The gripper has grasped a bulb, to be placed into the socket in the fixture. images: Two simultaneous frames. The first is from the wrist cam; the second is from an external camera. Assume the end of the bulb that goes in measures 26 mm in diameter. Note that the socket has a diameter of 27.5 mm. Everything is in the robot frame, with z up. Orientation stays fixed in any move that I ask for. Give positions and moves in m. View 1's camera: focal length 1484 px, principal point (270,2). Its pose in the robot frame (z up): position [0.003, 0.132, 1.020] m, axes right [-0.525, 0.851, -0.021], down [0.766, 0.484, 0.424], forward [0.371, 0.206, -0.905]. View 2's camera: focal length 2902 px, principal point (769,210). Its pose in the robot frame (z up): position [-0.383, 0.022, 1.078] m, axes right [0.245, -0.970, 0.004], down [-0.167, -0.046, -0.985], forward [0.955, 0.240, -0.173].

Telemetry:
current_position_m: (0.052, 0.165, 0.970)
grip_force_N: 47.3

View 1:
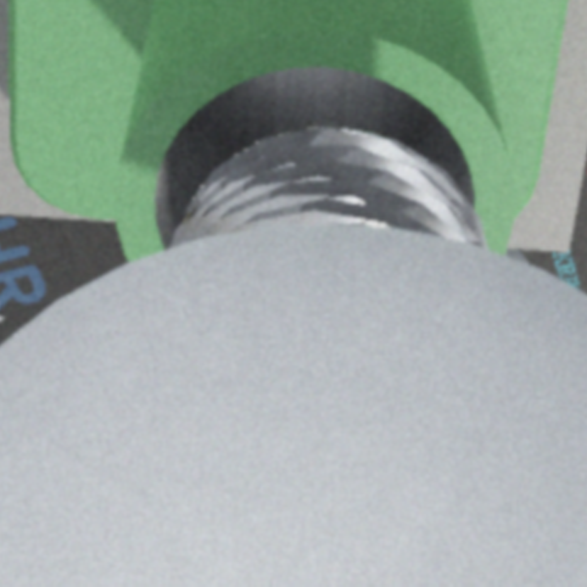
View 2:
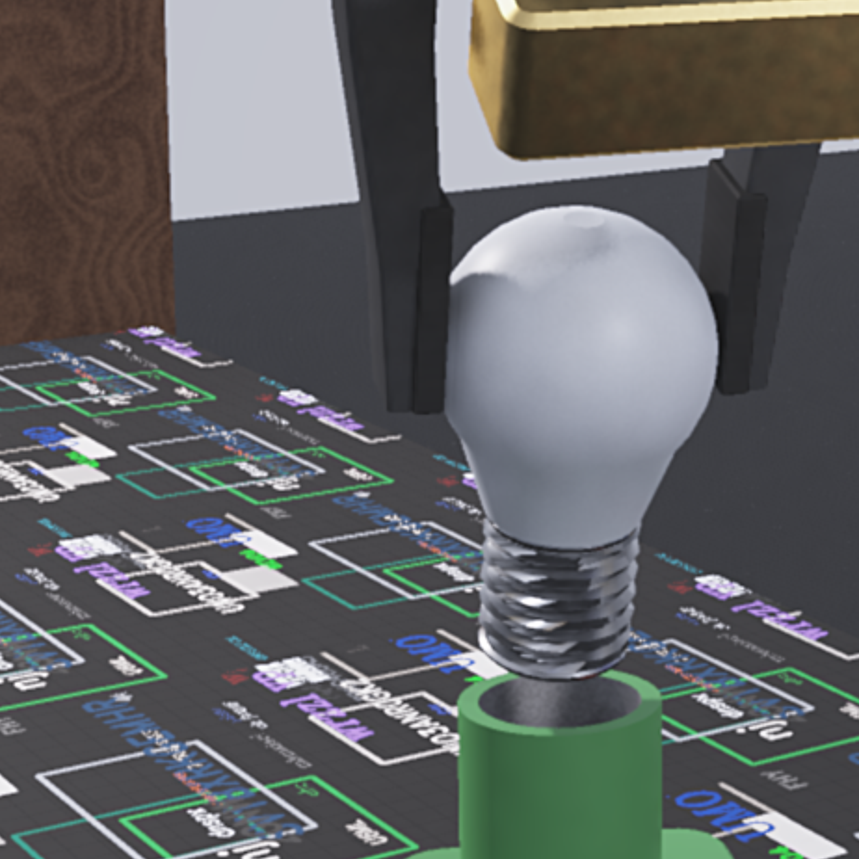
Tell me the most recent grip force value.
47.3 N

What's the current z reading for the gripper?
0.970 m

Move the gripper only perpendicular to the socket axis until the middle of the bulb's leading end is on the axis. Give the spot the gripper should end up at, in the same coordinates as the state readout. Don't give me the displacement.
(0.053, 0.164, 0.970)
